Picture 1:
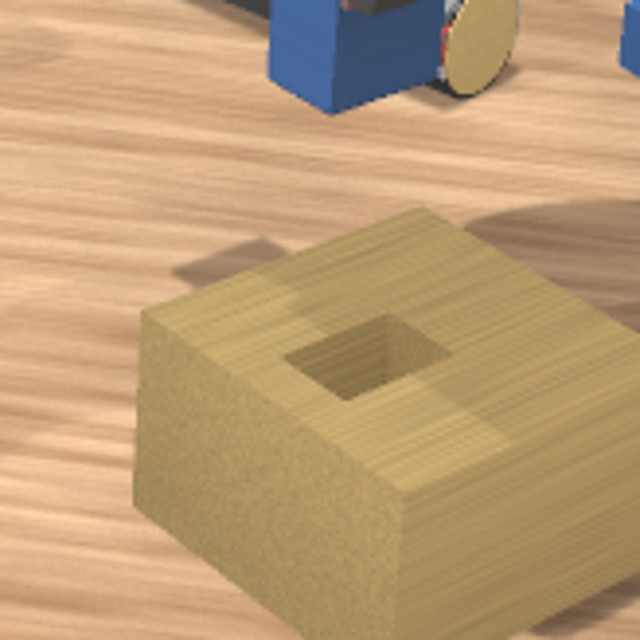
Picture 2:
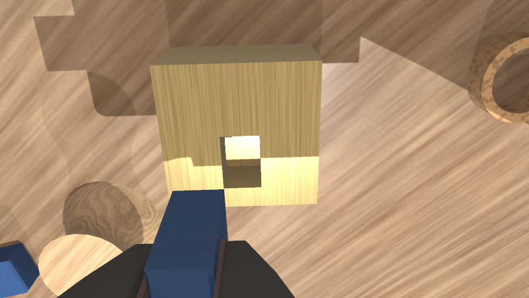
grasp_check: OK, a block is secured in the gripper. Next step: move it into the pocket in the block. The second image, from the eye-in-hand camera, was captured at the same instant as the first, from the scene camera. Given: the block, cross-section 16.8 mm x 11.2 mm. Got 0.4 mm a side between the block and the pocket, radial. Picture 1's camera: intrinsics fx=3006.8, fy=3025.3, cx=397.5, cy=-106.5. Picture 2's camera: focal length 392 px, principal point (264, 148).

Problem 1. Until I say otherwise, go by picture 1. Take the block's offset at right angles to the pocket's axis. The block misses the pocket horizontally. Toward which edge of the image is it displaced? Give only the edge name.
left
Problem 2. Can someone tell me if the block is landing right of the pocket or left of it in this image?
It's landing left of it.
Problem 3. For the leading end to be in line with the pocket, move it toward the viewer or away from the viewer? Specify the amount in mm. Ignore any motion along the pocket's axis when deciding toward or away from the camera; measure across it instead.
toward, 6.7 mm
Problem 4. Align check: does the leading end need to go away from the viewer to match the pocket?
no
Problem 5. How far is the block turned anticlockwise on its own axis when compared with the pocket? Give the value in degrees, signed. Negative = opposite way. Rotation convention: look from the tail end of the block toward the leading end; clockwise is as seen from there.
0
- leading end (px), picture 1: (352, 83)
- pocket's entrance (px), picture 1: (367, 355)
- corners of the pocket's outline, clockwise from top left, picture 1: (278, 356), (389, 312), (456, 354), (345, 401)
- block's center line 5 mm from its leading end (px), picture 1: (355, 44)
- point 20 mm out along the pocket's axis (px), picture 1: (380, 204)
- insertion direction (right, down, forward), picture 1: [-0.07, 0.92, 0.38]
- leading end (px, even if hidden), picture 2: (202, 220)
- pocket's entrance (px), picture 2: (241, 162)
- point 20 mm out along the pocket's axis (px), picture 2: (238, 197)
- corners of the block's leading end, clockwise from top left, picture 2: (177, 192), (221, 190), (225, 246), (184, 247)
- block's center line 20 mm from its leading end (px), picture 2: (189, 284)
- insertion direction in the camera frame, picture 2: [-0.02, -0.42, 0.91]
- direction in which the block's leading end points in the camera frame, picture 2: [-0.02, -0.42, 0.91]
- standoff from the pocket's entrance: 31.8 mm
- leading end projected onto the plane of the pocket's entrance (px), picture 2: (215, 158)
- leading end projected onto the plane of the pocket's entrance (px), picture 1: (334, 323)
